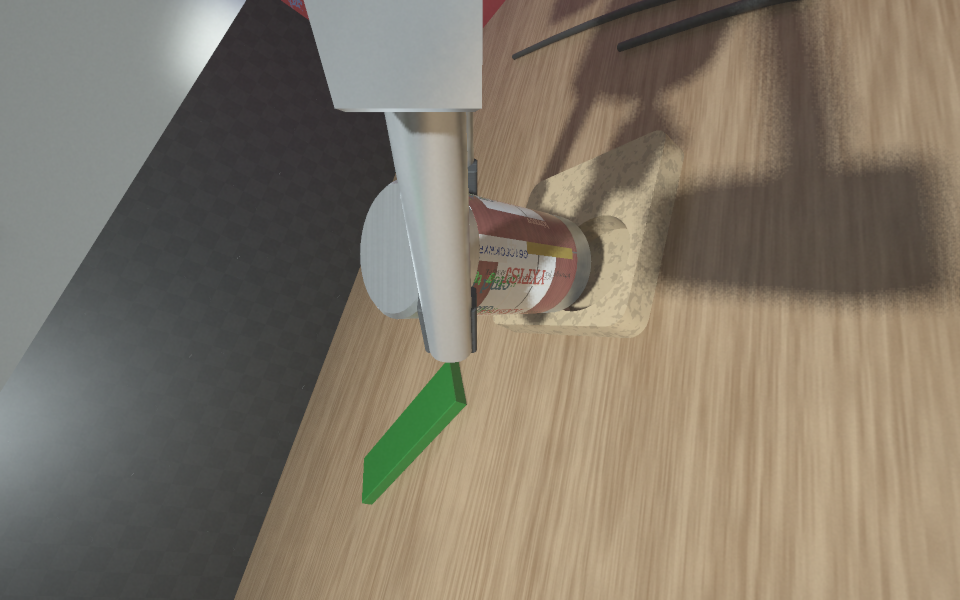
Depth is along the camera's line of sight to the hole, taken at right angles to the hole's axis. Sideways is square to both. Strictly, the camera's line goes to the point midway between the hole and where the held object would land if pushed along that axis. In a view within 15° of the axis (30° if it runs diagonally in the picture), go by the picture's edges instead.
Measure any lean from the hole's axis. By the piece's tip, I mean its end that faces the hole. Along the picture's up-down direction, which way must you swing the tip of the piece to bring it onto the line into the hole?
Downward
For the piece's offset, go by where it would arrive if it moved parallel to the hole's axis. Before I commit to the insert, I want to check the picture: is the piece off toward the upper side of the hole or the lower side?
It's off toward the lower side in the picture.
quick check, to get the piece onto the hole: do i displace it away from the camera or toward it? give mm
toward the camera, 8.5 mm
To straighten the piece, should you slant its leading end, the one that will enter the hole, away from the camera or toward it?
toward
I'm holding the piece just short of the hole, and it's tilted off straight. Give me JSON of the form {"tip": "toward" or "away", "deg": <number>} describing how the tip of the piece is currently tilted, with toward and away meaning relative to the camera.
{"tip": "away", "deg": 22}
